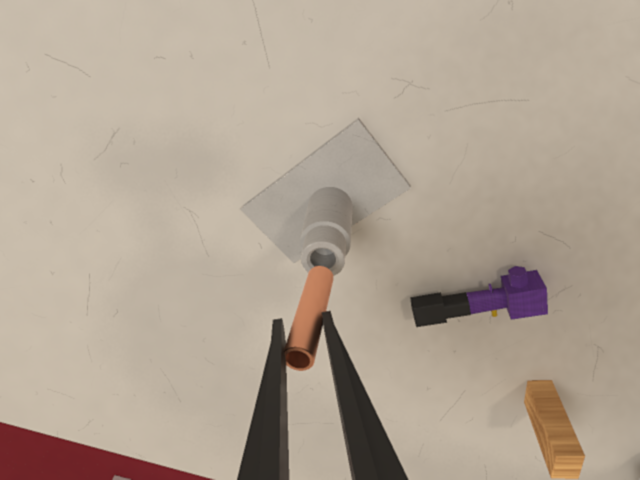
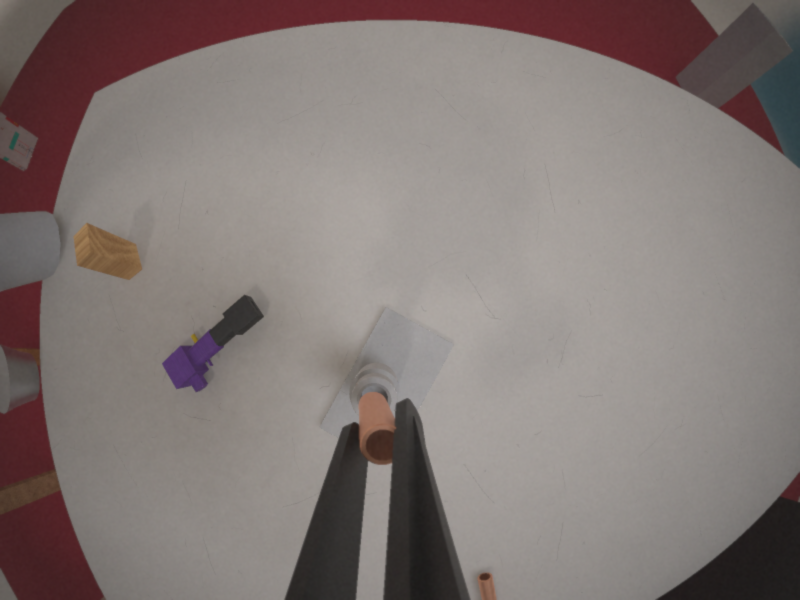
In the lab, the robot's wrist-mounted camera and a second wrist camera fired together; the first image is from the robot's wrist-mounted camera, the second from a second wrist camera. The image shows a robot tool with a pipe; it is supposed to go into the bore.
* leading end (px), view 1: [320, 276]
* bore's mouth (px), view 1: [322, 260]
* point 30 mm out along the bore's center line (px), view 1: [316, 307]
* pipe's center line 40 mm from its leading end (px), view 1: [301, 347]
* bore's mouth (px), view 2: [374, 399]
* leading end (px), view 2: [372, 405]
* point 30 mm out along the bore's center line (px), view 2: [371, 417]
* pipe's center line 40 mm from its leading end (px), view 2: [381, 438]
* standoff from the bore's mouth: 11.3 mm
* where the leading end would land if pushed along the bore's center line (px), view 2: [373, 399]
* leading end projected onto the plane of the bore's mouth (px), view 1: [323, 260]

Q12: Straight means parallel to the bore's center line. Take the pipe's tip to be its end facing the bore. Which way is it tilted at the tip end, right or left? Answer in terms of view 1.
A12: right

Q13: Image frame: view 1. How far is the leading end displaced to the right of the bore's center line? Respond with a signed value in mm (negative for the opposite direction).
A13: 0.2

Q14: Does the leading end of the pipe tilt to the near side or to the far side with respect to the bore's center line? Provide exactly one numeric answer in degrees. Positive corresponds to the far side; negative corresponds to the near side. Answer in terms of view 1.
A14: 1
